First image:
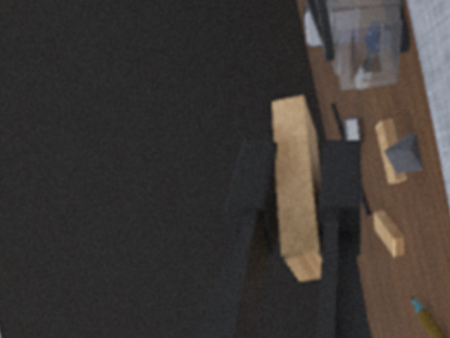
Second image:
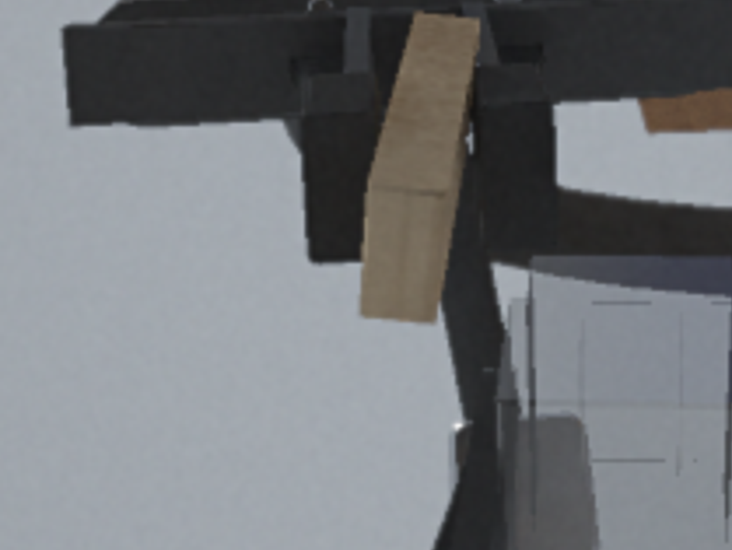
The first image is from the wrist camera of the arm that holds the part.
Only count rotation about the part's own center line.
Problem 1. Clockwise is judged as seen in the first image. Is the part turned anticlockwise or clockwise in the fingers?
Anticlockwise
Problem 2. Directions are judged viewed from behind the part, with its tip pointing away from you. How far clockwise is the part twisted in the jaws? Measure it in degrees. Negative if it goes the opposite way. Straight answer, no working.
-6
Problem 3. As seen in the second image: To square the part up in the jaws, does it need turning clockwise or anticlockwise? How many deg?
Anticlockwise, 6 deg
